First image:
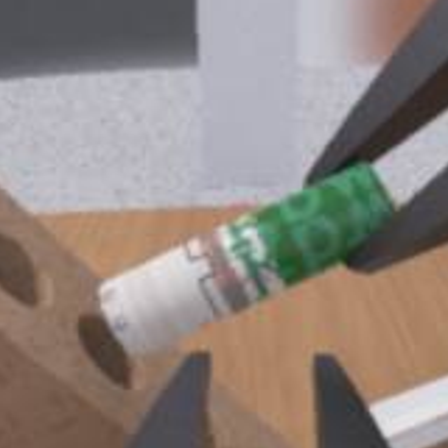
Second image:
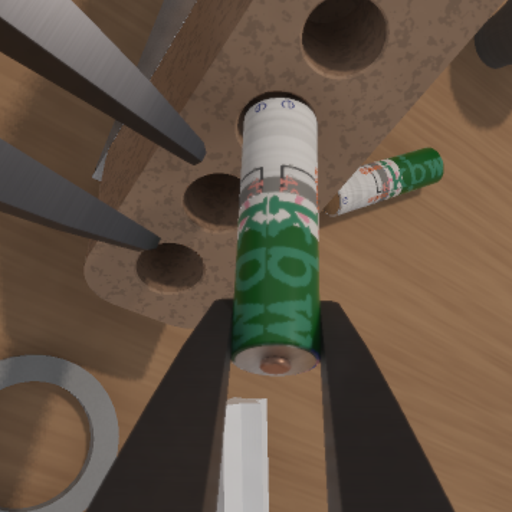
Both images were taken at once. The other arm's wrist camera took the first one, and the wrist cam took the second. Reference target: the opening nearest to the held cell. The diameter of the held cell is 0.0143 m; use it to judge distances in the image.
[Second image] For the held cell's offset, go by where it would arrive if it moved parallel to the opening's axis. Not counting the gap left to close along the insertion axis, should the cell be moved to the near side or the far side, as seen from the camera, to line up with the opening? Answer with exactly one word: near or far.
far

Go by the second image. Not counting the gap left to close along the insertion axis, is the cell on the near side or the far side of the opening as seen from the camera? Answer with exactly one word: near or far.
near

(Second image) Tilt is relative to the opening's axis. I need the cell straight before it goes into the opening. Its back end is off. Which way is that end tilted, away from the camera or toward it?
Away from the camera.

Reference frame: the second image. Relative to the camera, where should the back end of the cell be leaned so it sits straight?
Toward the camera

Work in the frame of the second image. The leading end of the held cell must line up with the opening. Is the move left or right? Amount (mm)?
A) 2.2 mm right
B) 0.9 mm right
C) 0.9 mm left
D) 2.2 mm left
C

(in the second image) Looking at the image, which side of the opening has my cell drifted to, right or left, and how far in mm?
Right, 0.9 mm

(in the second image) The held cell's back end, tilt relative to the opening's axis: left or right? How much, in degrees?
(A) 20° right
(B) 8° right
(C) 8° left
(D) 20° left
C

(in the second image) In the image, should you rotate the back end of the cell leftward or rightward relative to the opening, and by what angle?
Rightward, 8°
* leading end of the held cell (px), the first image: (117, 323)
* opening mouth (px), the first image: (111, 350)
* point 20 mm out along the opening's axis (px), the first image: (193, 283)
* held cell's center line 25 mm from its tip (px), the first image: (249, 260)
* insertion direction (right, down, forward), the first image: [-0.77, 0.60, 0.22]
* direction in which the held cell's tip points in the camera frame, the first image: [-0.90, 0.43, -0.01]
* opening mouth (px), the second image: (276, 128)
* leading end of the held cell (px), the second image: (280, 122)
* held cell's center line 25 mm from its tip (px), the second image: (278, 228)
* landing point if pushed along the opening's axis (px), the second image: (277, 106)
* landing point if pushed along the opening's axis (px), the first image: (93, 344)
